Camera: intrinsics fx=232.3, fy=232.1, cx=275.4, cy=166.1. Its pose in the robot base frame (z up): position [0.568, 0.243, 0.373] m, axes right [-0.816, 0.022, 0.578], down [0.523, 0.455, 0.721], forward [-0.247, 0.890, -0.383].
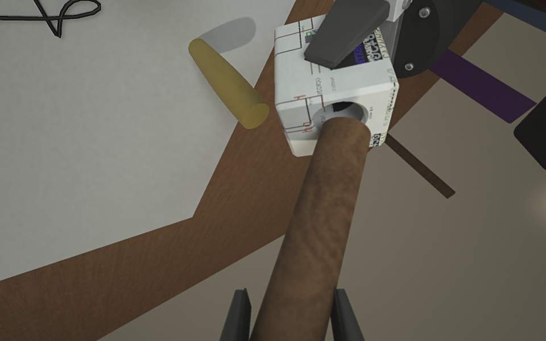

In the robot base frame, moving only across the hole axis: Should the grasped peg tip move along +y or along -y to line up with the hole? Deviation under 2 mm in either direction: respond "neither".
-y
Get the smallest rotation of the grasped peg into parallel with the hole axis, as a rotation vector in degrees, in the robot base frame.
[1, -21, -1]
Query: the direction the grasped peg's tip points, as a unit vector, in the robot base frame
[-0.82, -0.02, -0.57]
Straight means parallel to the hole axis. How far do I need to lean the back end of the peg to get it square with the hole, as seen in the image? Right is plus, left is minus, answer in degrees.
20°
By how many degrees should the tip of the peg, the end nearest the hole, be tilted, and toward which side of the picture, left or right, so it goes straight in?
20° to the left
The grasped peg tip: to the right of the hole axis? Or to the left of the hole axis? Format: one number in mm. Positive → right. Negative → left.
2
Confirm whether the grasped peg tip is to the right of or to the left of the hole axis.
Right
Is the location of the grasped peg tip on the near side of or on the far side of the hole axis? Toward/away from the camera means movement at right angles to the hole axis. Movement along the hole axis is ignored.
Far side
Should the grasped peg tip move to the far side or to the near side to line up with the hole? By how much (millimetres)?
Near side, 5 mm
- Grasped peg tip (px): (345, 133)
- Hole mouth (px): (338, 121)
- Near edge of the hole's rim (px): (335, 105)
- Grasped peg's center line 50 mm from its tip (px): (318, 228)
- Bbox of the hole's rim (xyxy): [313, 104, 364, 135]
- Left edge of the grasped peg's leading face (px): (322, 131)
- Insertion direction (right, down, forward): [-0.01, -0.89, 0.46]
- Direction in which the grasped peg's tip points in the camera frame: [0.35, -0.85, 0.40]
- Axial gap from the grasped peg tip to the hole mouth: 4 mm
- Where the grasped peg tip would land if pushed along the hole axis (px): (344, 125)
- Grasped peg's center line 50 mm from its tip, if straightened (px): (363, 235)
